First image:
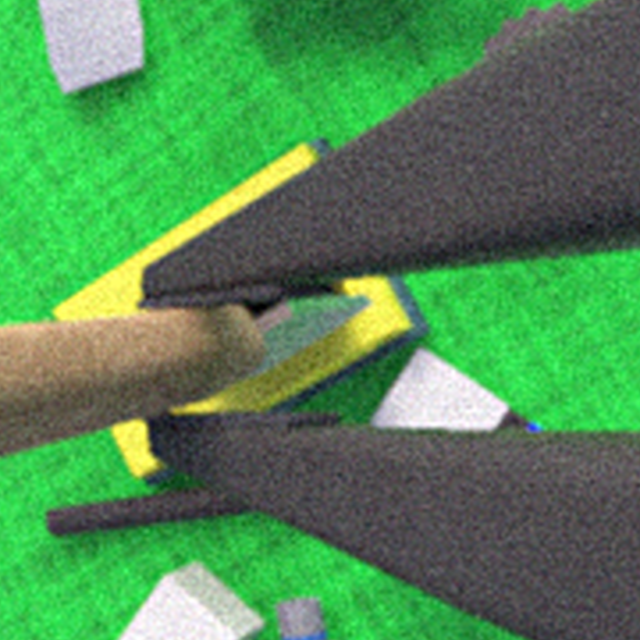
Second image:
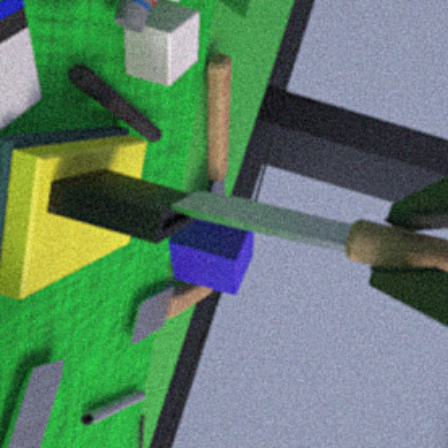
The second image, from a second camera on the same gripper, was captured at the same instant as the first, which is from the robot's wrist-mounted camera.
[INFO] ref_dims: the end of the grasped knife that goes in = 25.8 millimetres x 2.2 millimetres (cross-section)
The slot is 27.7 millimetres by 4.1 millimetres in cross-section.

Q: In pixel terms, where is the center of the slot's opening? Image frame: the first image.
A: (216, 329)
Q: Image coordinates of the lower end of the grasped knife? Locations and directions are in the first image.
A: (321, 333)
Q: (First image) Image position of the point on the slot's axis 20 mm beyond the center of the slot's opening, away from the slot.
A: (171, 329)
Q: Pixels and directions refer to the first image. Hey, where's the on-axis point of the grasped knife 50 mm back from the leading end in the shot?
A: (216, 353)
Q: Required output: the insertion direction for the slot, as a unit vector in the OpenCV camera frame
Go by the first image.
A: [0.46, -0.05, 0.89]
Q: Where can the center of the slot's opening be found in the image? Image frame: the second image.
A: (179, 218)
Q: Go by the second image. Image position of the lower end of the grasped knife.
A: (185, 199)
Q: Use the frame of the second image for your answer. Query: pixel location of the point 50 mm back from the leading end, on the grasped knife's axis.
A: (350, 237)
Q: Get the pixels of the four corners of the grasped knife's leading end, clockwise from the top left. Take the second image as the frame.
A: (171, 204), (198, 190), (198, 194), (170, 208)
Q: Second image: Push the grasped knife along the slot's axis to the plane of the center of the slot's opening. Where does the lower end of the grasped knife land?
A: (161, 192)
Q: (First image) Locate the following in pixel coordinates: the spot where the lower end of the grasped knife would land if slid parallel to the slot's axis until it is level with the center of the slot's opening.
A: (334, 333)
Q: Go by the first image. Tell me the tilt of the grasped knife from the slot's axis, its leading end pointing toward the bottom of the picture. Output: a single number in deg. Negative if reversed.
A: -3
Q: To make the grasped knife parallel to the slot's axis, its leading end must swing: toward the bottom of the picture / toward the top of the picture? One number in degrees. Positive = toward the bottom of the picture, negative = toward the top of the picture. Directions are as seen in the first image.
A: +3
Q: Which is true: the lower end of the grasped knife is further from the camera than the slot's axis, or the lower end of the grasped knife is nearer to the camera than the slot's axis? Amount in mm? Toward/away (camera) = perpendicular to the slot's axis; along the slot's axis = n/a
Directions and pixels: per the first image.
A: Nearer, 24.0 mm
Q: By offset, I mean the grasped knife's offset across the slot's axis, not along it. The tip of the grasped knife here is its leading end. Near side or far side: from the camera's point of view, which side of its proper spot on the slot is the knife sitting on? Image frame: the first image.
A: Near side
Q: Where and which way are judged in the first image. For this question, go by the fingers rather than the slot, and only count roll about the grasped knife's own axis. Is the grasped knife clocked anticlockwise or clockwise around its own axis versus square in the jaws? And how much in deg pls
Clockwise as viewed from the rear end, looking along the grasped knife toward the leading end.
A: Anticlockwise, 28°
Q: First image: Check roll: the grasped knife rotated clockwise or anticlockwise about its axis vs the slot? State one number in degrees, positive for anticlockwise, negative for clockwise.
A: +1
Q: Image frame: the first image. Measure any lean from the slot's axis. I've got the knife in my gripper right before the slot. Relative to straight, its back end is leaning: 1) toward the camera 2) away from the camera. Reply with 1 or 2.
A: 1
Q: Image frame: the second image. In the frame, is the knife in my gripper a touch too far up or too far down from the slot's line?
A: up
